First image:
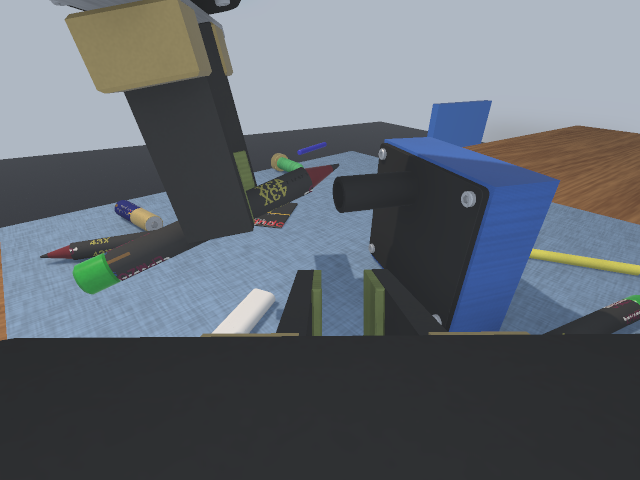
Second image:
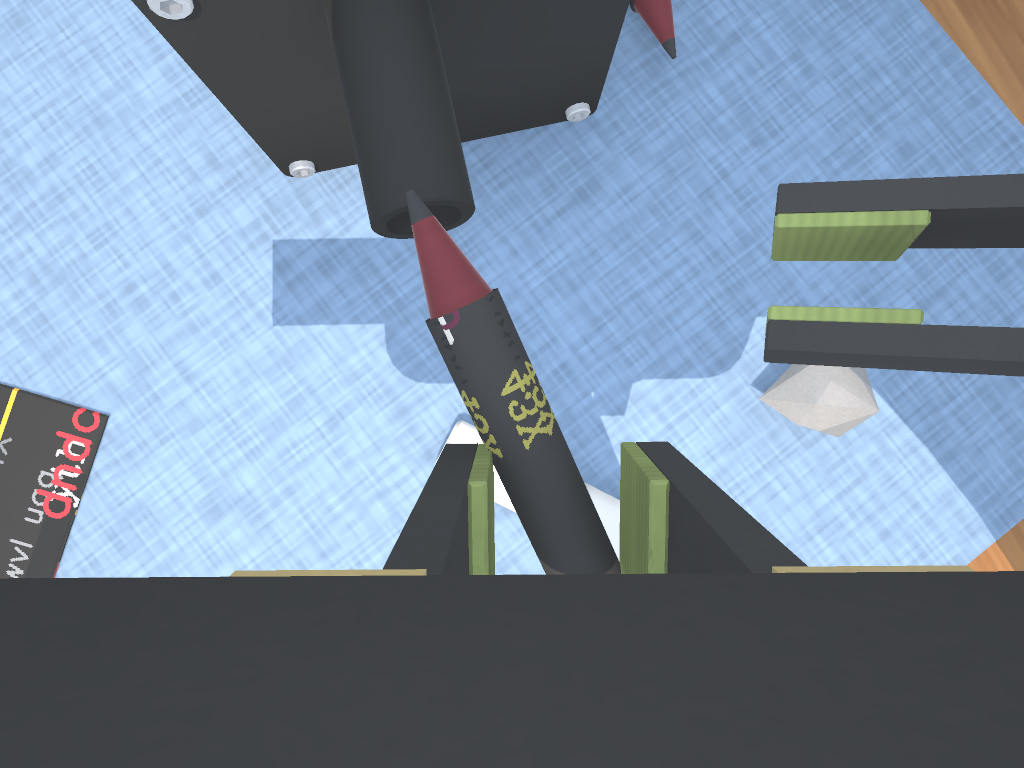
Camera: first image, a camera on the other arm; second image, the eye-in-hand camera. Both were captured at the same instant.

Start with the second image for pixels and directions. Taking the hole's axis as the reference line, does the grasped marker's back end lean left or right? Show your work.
Leading end at (409, 191)
50 mm back along its center line: (548, 493)
If it were straight, that would be at (484, 541)
The difference has a component of 76.5 px right
At about 6.78 px/mm, that's 76.5 / 6.78 = 11.3 mm
Its back end leans asin(11.3 / 50) = 13° that way, so its leading end points left
Final answer: Right
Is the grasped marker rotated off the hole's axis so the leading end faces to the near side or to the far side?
Near side
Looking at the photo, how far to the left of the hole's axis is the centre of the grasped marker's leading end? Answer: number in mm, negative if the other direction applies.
+1.3
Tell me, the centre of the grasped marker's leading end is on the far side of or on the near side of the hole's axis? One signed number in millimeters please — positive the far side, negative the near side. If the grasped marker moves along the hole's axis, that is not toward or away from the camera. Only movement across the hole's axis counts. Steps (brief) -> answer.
The second image: leading end at (409, 191), hole at (424, 220)
The first image: leading end at (338, 164), hole at (338, 195)
Let g be the gap along the axis, d the offset away from the second image's camera, and s the offset to the right in the second image
s ≈ -1.3 mm
In the second image it looks -4.3 mm out along the axis: 0.95 g + 0.33 d = -4.3
In the first image it looks -13.5 mm across the axis (down is positive): 0.9 d + 0.43 s = -13.5
Solving: g = 0.5 mm, d = -14.4 mm
Final answer: -14.4
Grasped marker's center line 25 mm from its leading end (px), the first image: (291, 186)
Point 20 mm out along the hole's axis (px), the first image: (297, 199)
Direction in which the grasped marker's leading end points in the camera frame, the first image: [0.84, -0.45, 0.31]
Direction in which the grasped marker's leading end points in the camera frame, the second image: [-0.41, -0.89, -0.21]
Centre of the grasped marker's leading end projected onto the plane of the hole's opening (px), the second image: (408, 188)
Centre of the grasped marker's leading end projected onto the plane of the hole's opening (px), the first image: (339, 164)
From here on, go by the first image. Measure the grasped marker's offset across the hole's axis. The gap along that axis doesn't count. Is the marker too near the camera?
Yes
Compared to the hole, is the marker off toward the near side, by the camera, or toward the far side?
Toward the near side, 4.4 mm.
